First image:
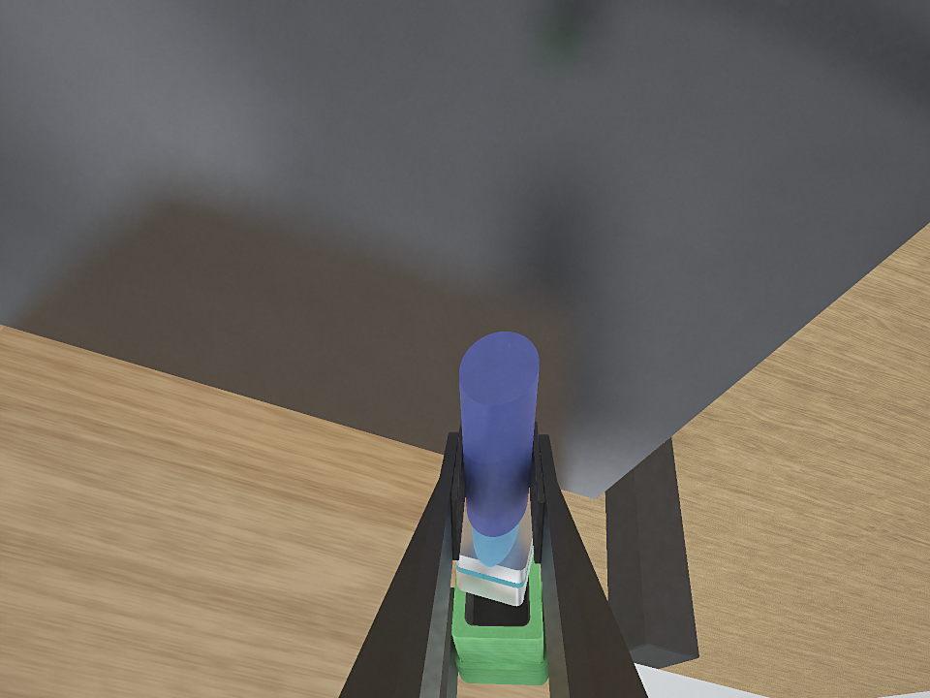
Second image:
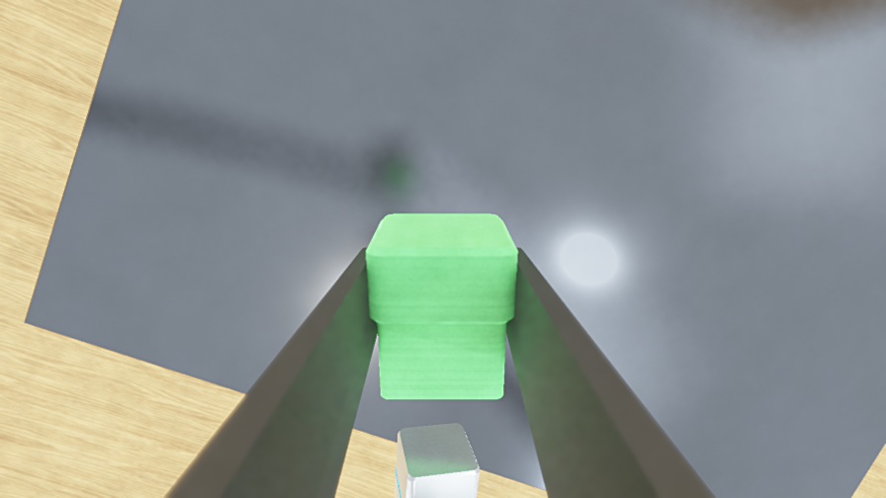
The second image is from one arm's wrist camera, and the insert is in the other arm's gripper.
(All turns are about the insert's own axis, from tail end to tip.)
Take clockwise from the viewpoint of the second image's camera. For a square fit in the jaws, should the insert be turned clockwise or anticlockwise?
clockwise
